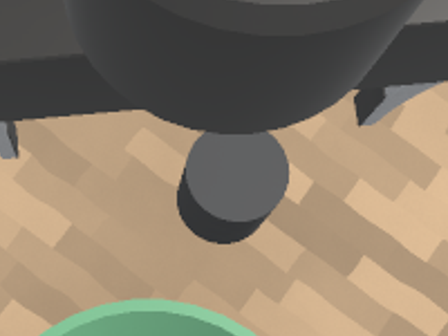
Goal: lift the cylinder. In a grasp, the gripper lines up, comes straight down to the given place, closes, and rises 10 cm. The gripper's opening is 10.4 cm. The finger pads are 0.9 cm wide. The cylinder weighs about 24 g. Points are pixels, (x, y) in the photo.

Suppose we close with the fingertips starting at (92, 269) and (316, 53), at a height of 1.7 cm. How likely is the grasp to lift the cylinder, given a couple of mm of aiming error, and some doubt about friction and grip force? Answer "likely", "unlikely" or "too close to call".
too close to call
